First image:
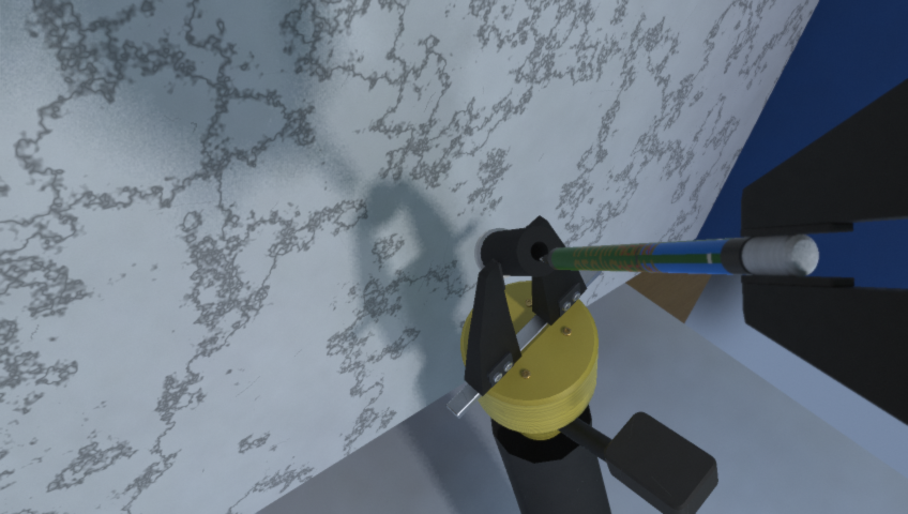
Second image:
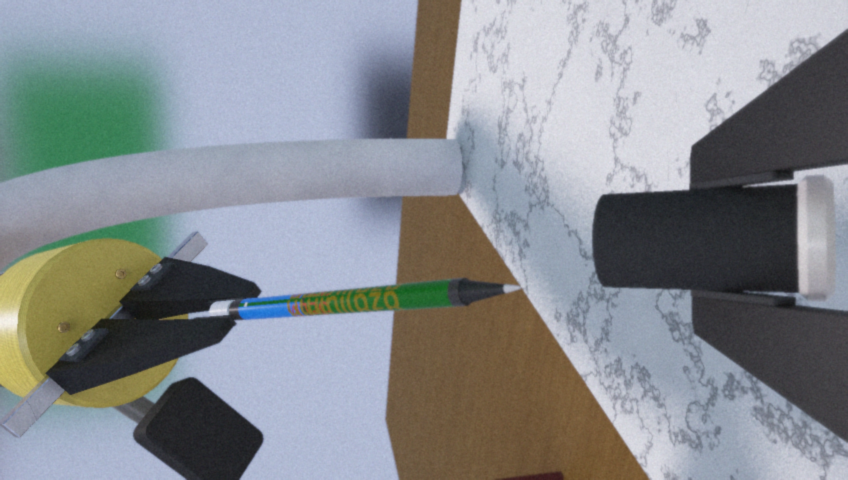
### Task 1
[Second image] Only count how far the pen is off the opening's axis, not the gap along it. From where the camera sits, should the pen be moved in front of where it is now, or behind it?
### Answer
in front
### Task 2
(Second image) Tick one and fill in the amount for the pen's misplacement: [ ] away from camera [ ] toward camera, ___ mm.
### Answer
Away from camera, 5.7 mm
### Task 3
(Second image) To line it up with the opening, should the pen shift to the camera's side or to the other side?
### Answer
the camera's side
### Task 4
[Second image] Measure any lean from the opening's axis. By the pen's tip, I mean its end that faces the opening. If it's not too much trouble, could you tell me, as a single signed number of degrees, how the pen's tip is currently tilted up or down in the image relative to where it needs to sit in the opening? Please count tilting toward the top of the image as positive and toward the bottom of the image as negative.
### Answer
+5.9°
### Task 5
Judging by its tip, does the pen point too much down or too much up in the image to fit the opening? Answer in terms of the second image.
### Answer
up
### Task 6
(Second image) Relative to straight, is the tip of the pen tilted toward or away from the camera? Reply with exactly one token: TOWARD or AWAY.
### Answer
TOWARD
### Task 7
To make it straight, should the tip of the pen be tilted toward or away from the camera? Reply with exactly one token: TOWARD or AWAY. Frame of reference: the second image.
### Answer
AWAY
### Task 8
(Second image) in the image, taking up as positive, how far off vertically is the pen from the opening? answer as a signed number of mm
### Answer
-11.3 mm
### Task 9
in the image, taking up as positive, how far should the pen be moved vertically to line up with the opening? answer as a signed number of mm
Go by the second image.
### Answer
+11.3 mm
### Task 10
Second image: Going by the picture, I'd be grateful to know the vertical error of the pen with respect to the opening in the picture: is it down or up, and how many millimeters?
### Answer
Down, 11.3 mm
